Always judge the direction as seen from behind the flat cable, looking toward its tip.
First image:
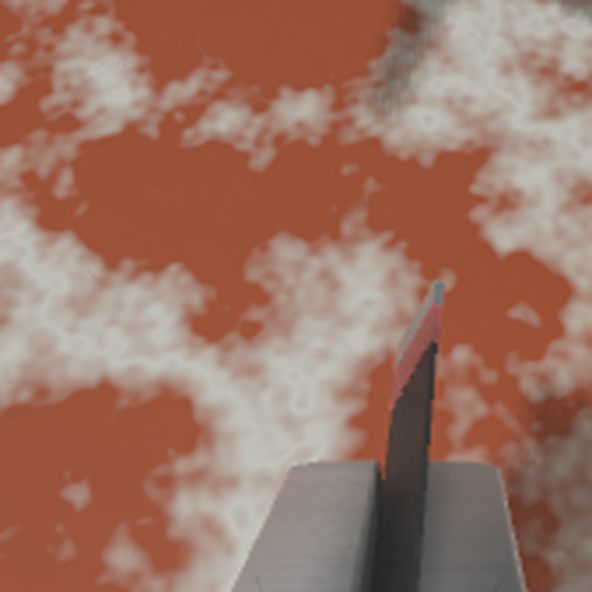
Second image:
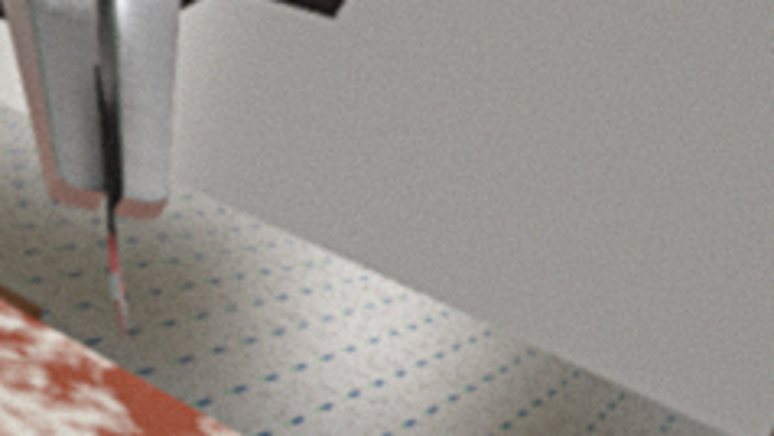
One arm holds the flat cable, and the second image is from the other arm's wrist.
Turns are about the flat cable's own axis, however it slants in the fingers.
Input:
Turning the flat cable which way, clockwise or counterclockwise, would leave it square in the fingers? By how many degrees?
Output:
Counterclockwise, 27.4°
